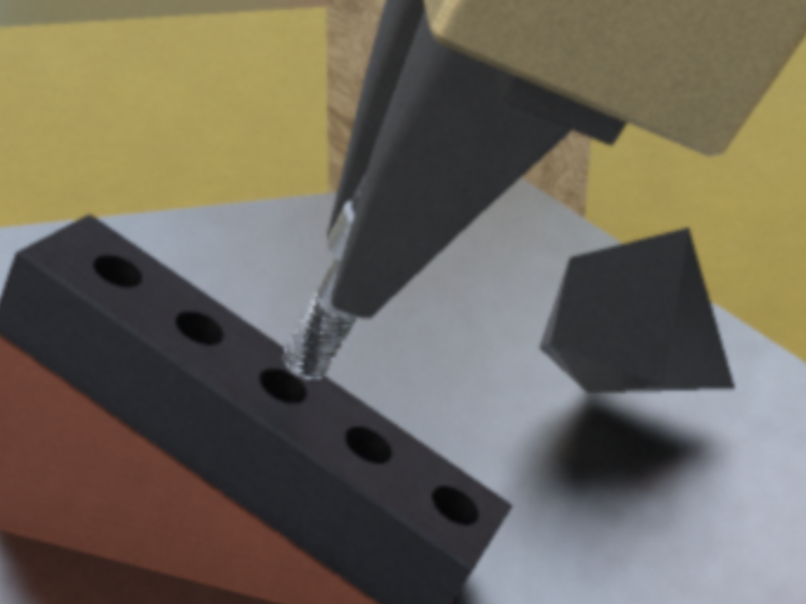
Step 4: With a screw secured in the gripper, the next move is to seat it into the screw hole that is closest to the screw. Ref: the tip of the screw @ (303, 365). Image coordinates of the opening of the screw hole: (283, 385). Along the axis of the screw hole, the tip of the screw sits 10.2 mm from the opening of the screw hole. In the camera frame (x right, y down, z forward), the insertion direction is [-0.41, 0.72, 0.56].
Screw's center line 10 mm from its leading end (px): (320, 335)
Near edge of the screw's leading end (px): (297, 376)
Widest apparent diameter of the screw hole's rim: 52 px
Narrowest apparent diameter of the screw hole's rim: 30 px
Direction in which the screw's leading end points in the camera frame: [-0.41, 0.71, 0.56]
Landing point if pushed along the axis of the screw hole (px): (288, 394)
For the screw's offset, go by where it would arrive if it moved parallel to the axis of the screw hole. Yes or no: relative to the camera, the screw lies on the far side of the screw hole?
No
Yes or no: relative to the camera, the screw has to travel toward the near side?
No
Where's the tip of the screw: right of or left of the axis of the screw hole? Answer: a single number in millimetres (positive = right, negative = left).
2.1
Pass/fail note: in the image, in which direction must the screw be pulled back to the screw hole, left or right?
Left
